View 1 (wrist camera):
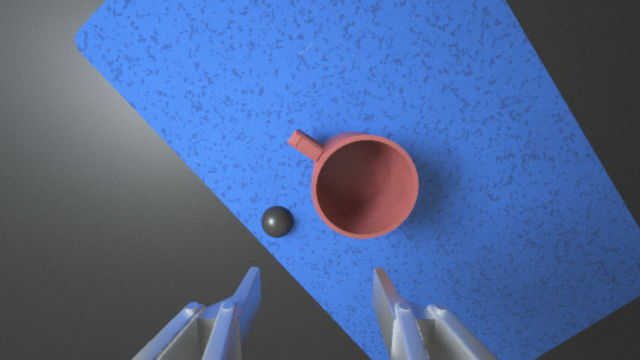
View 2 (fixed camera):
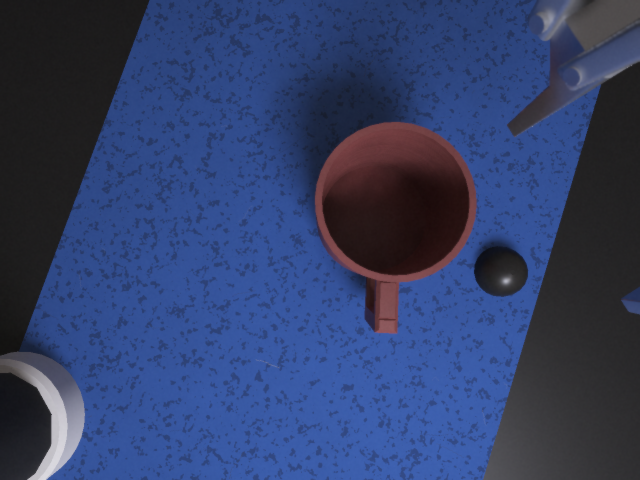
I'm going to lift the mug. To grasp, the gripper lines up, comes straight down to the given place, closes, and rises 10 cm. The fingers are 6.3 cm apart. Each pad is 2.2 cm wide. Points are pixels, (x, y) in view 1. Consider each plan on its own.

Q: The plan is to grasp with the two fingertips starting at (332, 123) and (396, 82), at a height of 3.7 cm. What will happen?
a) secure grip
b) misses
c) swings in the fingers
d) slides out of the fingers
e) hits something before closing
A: e

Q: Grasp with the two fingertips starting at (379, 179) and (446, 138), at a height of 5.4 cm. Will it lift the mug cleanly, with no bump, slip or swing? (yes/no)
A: yes

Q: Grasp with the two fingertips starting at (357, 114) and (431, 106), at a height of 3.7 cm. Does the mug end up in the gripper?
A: No.

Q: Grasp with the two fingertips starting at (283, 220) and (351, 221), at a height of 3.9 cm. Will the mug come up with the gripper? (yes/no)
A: no
